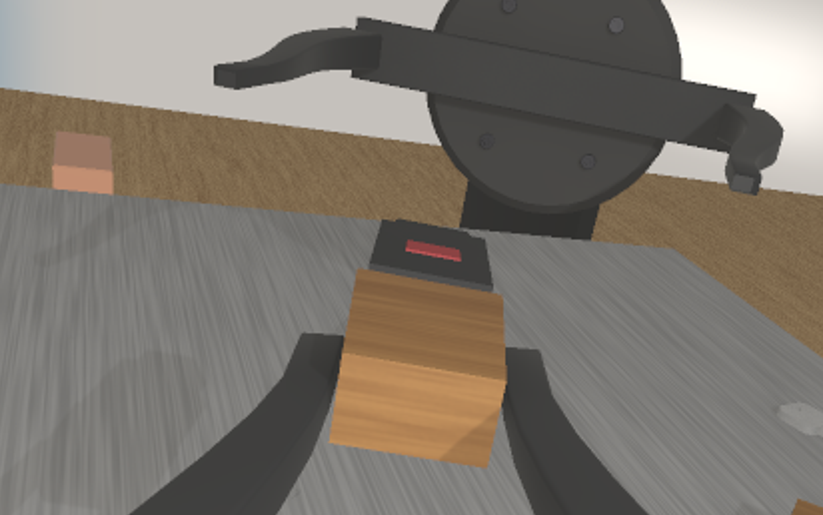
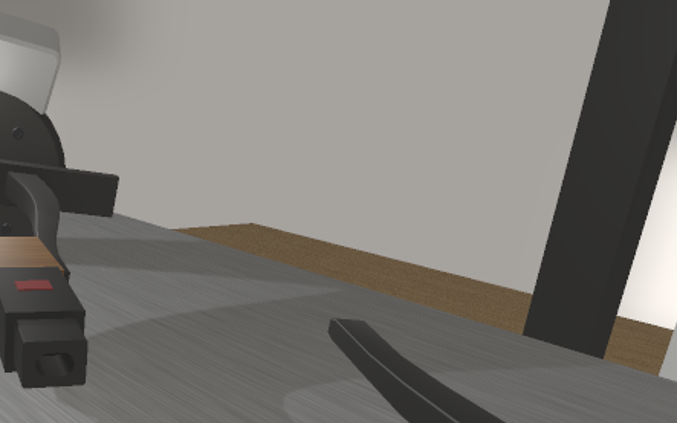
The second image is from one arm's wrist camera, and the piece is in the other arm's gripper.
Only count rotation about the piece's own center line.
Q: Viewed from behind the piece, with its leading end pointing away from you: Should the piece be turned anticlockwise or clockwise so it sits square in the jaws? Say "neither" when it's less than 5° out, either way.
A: anticlockwise
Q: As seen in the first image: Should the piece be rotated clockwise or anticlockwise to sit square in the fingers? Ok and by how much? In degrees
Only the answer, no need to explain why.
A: 6° anticlockwise
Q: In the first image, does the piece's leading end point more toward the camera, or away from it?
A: away
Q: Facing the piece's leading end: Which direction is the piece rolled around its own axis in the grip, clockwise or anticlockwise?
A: anticlockwise
